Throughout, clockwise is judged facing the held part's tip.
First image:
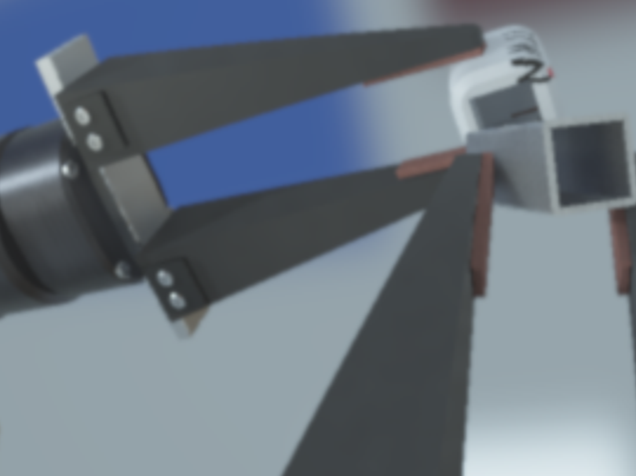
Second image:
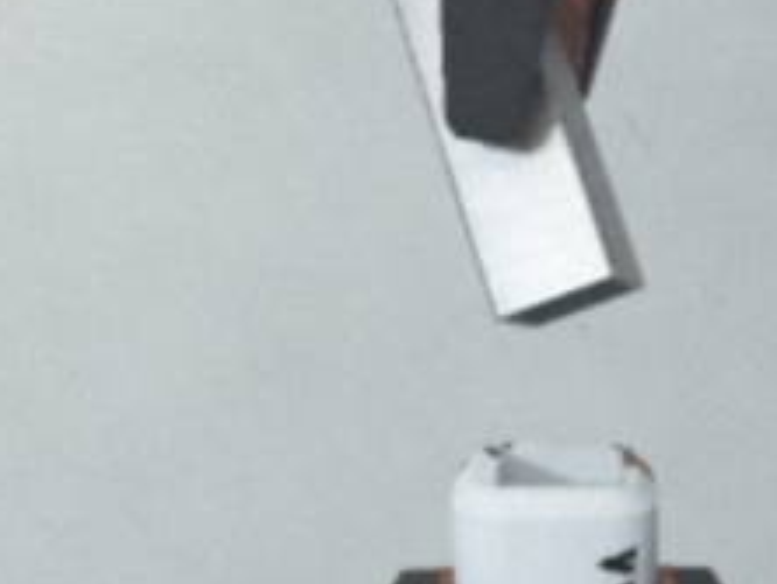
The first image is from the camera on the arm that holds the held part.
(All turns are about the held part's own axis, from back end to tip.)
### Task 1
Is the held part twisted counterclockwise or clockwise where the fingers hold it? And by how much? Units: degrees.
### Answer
6° clockwise
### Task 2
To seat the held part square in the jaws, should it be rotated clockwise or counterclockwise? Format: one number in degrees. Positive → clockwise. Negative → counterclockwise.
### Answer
-6
